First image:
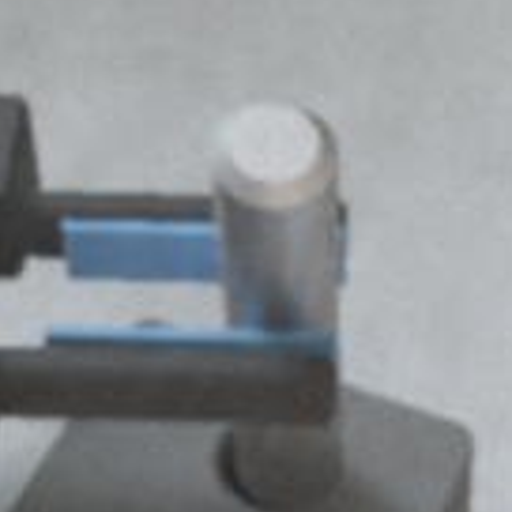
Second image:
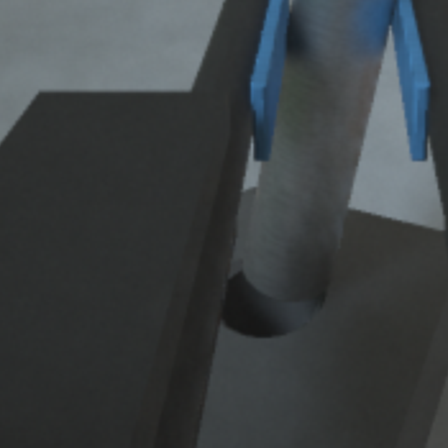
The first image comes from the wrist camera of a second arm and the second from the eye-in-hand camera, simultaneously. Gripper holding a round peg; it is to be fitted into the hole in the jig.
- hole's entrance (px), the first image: [278, 458]
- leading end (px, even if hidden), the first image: [288, 469]
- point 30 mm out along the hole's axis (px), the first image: [272, 311]
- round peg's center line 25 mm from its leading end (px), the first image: [284, 380]
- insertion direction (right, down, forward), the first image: [0.00, 0.70, 0.72]
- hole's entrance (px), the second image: [268, 291]
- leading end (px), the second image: [285, 278]
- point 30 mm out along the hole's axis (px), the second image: [261, 115]
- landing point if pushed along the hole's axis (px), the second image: [285, 284]
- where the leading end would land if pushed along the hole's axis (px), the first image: [288, 474]

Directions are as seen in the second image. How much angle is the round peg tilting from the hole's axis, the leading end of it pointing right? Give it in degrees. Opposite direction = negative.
-11
